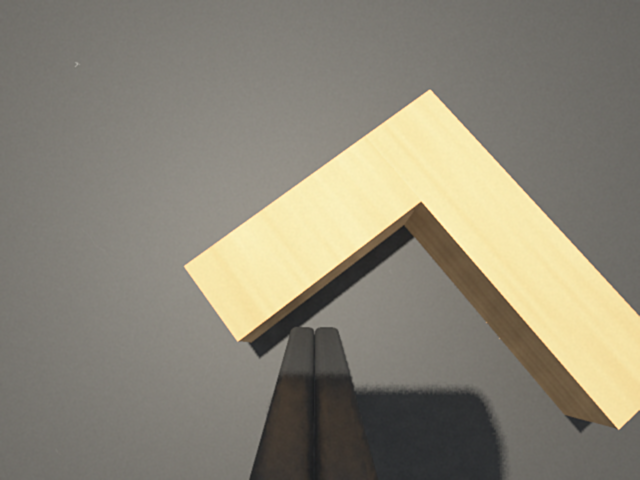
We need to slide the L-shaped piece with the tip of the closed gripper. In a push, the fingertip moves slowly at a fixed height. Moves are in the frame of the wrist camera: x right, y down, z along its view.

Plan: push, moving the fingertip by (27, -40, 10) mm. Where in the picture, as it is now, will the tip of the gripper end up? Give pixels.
(400, 200)

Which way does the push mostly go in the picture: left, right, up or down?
up

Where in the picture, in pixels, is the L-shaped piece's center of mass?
(424, 249)

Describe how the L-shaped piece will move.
It slides, and turns clockwise by about 15° (seen from above).

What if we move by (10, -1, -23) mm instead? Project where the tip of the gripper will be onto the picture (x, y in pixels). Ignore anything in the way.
(353, 352)

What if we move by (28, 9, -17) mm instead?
(423, 386)
